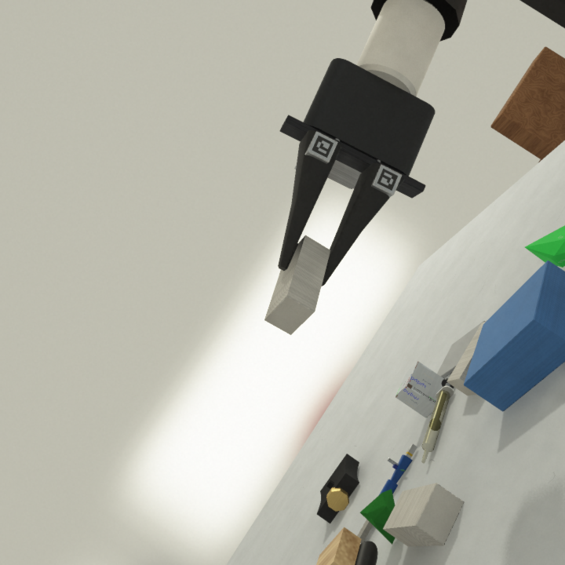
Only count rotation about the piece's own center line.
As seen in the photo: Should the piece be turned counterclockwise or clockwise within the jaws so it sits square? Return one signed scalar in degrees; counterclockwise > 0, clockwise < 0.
7

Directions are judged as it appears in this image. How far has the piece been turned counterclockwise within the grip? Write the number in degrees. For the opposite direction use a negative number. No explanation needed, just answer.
-7

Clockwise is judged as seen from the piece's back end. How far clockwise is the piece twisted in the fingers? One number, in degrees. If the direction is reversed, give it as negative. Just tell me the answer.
-7

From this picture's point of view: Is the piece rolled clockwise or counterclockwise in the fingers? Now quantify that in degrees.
Clockwise, 7°
